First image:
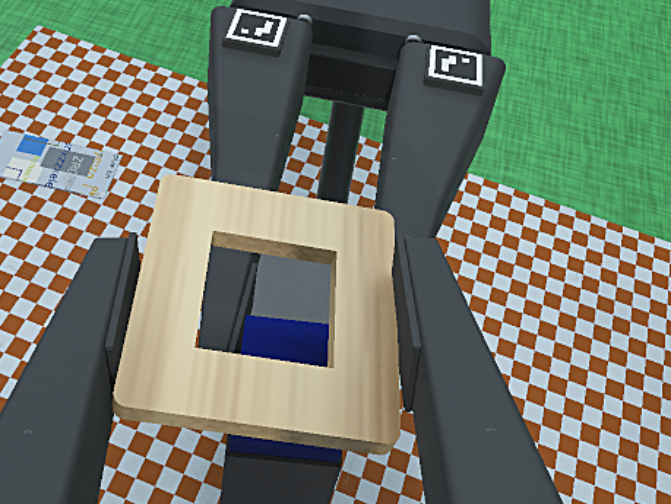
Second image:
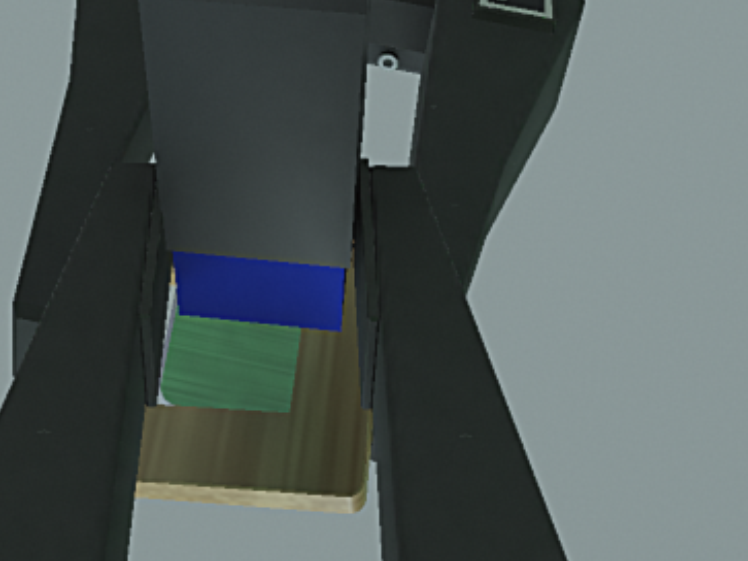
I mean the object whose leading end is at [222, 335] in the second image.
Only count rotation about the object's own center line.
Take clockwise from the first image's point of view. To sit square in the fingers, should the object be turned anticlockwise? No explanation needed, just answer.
yes
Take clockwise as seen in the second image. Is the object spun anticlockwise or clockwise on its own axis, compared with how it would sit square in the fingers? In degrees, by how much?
4° anticlockwise
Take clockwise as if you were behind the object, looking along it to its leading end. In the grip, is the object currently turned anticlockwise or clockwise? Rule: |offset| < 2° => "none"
clockwise
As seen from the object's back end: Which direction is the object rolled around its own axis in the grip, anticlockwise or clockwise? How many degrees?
4° clockwise
